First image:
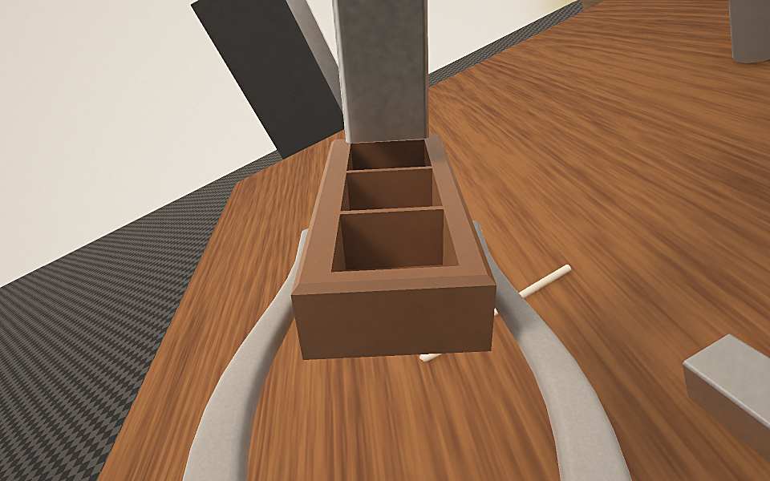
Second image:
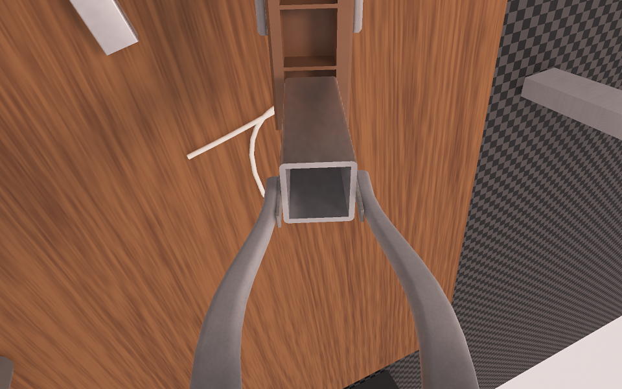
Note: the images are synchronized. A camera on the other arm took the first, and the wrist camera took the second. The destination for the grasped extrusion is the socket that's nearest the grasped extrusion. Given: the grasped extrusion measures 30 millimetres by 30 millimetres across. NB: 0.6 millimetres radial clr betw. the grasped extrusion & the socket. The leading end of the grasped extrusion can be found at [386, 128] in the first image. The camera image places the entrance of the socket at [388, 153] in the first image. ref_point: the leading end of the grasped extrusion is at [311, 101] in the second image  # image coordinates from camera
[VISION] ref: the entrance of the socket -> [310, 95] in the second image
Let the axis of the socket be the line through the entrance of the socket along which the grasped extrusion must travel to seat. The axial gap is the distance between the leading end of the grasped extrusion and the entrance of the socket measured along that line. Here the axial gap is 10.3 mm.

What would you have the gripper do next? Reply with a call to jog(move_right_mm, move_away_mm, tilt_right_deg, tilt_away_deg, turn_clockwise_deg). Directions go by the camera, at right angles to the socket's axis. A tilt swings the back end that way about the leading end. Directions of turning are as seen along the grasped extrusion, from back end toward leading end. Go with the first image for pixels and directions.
jog(0.1, 0.3, 0, 0, 0)
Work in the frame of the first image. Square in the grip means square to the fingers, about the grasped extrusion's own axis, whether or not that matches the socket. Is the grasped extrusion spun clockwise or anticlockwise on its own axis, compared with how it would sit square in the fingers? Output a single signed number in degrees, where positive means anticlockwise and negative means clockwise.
-2.5
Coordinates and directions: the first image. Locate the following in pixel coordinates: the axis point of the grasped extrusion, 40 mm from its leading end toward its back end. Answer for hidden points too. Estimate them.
[380, 13]
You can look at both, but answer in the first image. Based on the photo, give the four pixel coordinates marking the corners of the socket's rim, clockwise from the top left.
[350, 143], [424, 139], [431, 166], [346, 170]
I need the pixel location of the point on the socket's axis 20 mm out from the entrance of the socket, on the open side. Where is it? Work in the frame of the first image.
[385, 102]
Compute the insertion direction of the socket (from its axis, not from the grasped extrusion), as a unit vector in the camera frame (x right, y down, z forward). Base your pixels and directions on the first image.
[0.05, 0.86, 0.50]
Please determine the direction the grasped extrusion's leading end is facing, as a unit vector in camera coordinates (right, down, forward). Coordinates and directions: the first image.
[0.06, 0.86, 0.50]
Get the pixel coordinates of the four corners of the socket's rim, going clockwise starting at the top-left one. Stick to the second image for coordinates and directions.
[283, 71], [336, 69], [335, 117], [286, 119]
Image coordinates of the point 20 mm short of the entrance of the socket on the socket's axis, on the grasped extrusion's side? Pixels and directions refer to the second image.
[311, 109]
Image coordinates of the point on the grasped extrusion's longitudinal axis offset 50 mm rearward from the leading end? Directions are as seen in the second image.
[314, 143]
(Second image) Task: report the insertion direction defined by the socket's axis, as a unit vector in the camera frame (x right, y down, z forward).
[-0.03, -0.60, 0.80]
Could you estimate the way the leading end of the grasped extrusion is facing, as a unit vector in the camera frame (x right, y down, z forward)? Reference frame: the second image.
[-0.03, -0.60, 0.80]
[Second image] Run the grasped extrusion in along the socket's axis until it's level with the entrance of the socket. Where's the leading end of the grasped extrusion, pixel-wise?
[310, 95]
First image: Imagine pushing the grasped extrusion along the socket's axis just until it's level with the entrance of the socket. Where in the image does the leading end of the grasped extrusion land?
[388, 154]
